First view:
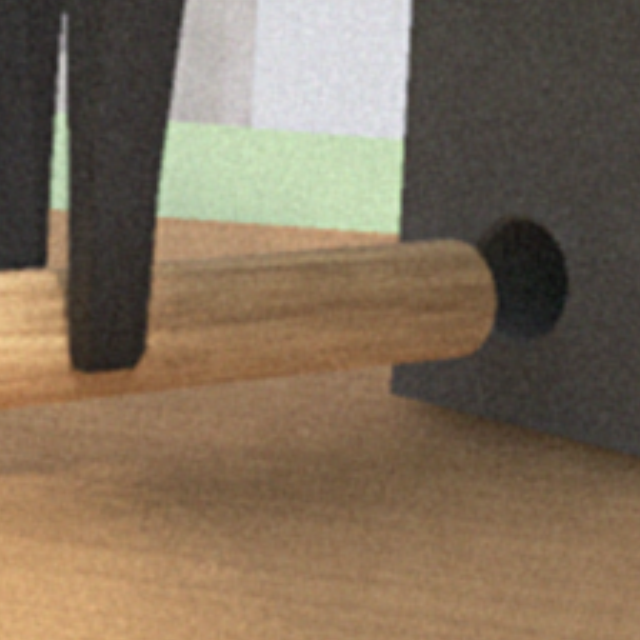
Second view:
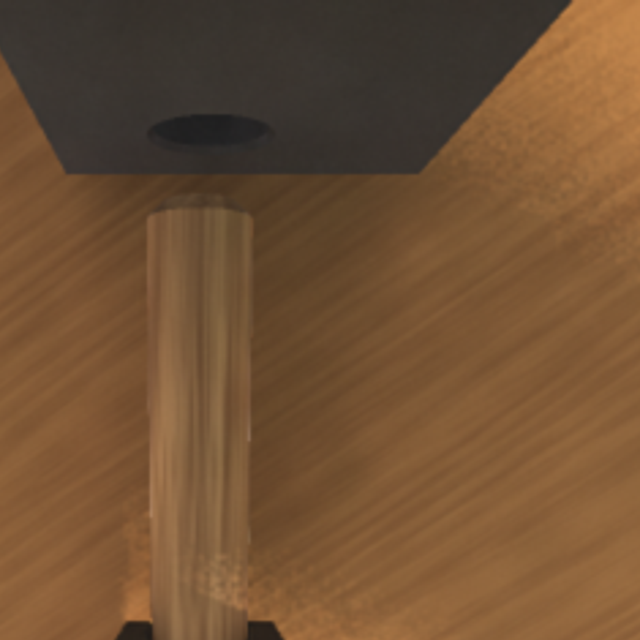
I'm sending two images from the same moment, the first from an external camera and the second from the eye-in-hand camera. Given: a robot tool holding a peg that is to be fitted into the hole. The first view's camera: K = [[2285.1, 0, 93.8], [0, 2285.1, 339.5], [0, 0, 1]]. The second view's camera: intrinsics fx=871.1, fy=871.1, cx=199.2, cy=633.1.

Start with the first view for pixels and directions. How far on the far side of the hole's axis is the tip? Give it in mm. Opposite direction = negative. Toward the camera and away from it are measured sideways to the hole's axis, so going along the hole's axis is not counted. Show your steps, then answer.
The first view: tip at (464,297), hole at (518,281)
The second view: tip at (199,203), hole at (210,135)
Let g be the gap along the axis, d the offset away from the first view's camera, and s the offset downward in the first view
s ≈ 1.3 mm
In the first view it looks 6.1 mm out along the axis: 0.69 g + 0.73 d = 6.1
In the second view it looks -1.4 mm across the axis (right is positive): -0.98 d + 0.19 s = -1.4
Solving: g = 7.1 mm, d = 1.7 mm
Final answer: 1.7
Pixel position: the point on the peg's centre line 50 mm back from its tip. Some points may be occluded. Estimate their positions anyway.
(115,330)
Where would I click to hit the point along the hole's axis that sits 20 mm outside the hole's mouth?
(392,292)
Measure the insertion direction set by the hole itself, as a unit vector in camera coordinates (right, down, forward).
[0.81, -0.08, 0.59]
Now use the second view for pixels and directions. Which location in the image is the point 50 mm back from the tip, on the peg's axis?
(199,593)
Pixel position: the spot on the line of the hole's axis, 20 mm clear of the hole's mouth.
(210,309)
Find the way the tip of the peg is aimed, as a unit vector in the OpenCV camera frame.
[0.00, -0.97, -0.24]
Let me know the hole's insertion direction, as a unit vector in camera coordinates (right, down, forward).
[0.00, -0.97, -0.24]
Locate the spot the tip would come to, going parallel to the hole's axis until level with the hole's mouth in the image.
(199,140)
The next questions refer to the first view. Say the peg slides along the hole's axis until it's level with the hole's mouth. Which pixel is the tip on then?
(508,293)
